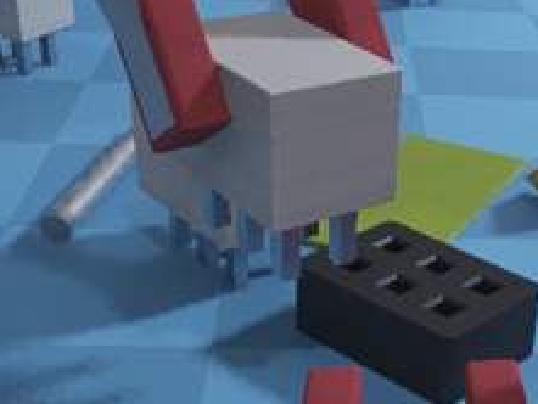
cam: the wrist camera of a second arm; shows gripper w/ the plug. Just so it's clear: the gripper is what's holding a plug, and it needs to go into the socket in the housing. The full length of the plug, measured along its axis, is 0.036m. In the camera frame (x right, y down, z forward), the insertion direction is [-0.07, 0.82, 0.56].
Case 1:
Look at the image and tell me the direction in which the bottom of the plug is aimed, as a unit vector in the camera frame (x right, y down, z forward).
[-0.07, 0.82, 0.57]
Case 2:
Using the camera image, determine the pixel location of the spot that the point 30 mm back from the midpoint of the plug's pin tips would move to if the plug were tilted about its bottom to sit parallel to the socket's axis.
[276, 81]
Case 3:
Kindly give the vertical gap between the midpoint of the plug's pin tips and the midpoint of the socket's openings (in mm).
10.6 mm
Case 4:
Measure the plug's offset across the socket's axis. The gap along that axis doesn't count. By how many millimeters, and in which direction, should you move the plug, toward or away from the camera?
9.0 mm away from the camera
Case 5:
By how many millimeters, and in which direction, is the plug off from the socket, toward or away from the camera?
9.0 mm toward the camera
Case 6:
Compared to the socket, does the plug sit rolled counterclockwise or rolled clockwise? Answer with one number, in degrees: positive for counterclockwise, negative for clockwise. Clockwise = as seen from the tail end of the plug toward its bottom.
-11
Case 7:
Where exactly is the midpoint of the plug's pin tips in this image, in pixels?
[278, 240]
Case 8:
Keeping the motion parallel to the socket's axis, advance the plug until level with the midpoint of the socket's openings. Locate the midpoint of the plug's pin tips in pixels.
[279, 291]
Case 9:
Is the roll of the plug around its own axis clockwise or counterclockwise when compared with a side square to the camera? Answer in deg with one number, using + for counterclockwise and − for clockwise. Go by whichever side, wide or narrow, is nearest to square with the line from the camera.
32
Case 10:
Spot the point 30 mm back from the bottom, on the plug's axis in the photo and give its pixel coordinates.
[276, 82]
